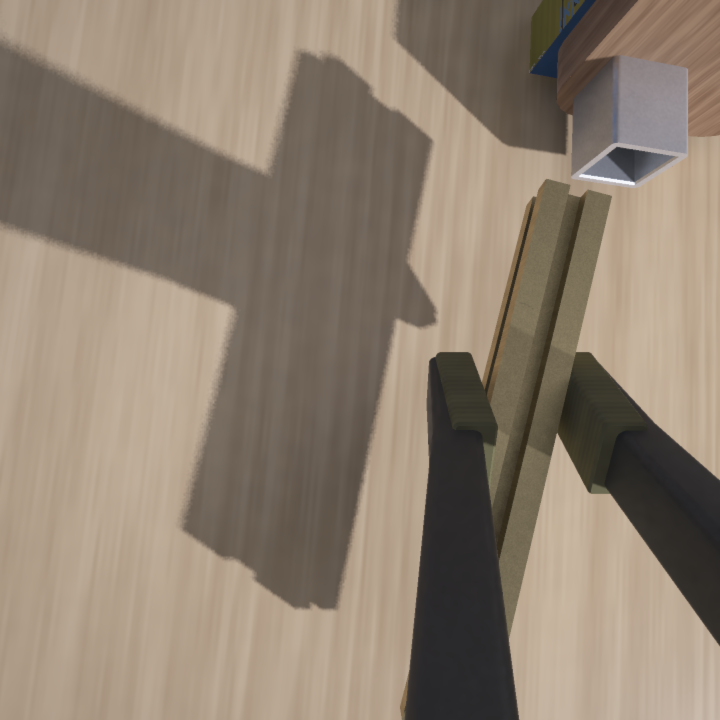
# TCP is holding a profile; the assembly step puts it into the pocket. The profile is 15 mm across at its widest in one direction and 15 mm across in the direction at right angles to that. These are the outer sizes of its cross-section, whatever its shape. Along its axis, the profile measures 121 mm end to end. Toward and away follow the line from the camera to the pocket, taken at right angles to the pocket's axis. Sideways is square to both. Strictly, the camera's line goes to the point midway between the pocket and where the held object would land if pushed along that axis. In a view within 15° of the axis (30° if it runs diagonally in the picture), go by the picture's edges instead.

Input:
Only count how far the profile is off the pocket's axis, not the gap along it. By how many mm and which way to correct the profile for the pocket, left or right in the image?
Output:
13.4 mm right
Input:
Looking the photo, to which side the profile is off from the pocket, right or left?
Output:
Left
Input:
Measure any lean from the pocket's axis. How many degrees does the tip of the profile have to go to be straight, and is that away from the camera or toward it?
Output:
5°, toward the camera
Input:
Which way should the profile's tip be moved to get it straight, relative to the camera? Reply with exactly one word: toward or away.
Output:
toward
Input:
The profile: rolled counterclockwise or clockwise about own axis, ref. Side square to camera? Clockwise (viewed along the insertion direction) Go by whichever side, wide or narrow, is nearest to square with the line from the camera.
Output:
Clockwise
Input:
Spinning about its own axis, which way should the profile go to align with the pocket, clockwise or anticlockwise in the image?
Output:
It should go clockwise.
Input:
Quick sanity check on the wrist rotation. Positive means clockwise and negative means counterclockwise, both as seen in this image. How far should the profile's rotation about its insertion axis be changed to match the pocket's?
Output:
10°
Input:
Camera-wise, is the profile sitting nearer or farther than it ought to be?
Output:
nearer
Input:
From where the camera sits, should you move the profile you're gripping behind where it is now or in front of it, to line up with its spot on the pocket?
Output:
Behind
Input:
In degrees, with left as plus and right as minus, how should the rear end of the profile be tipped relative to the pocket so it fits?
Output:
-11°
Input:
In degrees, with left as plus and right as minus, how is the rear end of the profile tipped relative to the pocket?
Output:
+11°
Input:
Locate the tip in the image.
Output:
[566, 200]
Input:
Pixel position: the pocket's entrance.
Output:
[626, 167]
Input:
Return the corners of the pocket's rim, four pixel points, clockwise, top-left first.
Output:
[581, 175], [617, 147], [675, 157], [634, 184]
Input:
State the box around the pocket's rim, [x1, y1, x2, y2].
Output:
[581, 147, 675, 184]
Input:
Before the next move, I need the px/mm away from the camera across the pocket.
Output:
1.8
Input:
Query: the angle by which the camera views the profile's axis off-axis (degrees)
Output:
64°
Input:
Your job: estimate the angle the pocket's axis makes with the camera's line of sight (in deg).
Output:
65°
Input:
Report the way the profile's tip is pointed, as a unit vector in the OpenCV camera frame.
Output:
[0.27, -0.96, 0.12]
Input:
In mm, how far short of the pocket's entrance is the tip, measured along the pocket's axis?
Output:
14.8 mm
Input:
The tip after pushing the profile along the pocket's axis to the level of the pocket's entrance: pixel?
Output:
[568, 141]
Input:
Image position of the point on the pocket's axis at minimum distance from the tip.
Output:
[625, 222]
